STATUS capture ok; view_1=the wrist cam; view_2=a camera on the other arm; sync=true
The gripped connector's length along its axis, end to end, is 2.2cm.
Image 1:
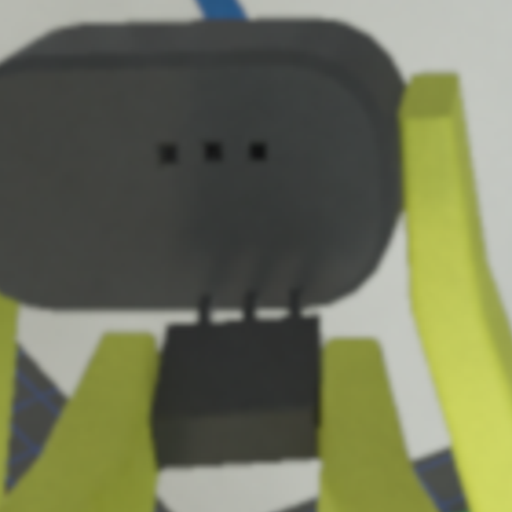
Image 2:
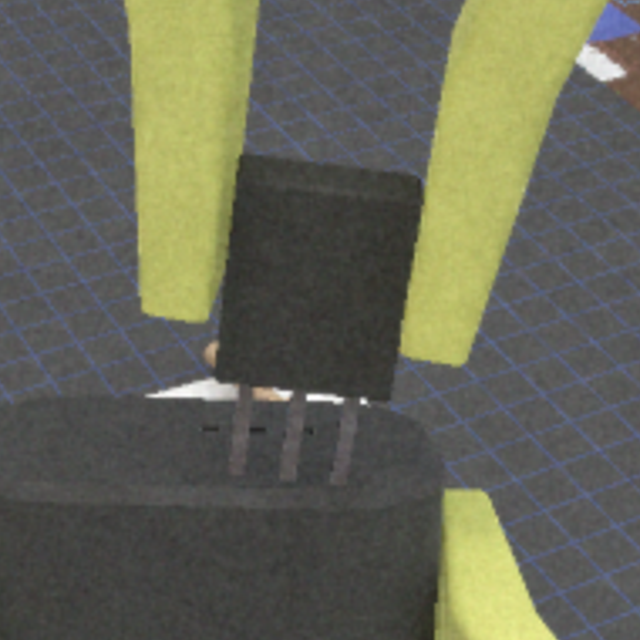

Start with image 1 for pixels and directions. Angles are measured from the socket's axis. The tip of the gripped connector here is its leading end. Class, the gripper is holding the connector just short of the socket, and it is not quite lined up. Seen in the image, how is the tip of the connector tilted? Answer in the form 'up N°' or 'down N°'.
up 9°
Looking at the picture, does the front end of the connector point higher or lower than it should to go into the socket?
higher
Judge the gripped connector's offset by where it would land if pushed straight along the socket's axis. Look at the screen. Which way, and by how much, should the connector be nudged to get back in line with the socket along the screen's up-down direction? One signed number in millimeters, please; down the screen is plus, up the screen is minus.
-11 mm
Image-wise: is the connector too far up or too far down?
Too far down
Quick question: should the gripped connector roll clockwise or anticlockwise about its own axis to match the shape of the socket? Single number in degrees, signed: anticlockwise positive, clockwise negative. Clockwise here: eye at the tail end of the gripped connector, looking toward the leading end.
-1
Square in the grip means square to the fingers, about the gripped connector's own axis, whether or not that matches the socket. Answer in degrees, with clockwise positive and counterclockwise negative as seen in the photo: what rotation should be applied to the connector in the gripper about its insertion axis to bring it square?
+6°
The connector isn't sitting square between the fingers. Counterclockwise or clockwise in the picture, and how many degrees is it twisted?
Counterclockwise, 6°
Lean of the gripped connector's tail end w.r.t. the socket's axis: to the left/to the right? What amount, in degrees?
right, 7°
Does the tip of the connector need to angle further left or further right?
Further right
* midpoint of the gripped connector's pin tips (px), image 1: [252, 297]
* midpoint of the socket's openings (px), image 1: [212, 152]
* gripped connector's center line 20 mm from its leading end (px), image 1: [236, 428]
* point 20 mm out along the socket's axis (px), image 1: [154, 223]
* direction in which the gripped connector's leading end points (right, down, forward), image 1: [0.01, -0.51, 0.86]
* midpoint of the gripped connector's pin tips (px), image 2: [287, 476]
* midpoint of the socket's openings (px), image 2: [257, 428]
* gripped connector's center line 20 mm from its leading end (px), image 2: [327, 199]
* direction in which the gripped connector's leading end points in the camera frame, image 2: [-0.13, 0.82, 0.55]
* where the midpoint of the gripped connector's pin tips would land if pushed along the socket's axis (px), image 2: [286, 485]
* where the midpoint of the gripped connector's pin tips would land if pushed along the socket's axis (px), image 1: [253, 294]
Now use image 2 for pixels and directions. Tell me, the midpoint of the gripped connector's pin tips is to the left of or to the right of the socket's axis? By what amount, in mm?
right, 2 mm
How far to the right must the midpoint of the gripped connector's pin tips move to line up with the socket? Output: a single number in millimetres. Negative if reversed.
-2
